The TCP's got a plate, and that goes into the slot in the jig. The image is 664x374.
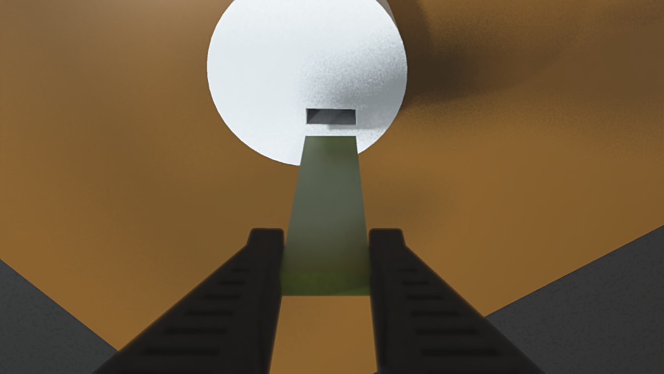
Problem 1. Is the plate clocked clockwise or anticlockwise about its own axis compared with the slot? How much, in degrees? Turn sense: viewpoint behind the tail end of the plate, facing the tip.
Anticlockwise, 1°
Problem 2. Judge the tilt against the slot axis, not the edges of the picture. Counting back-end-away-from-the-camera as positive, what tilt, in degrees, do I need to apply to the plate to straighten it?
8 degrees
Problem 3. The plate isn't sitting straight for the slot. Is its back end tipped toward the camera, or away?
Toward
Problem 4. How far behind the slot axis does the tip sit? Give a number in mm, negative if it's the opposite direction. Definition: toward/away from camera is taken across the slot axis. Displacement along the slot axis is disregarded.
0.8
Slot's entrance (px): (331, 117)
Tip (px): (330, 142)
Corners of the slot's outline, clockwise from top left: (306, 108), (356, 109), (355, 125), (306, 124)
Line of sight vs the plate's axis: 17°
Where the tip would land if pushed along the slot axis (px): (331, 119)
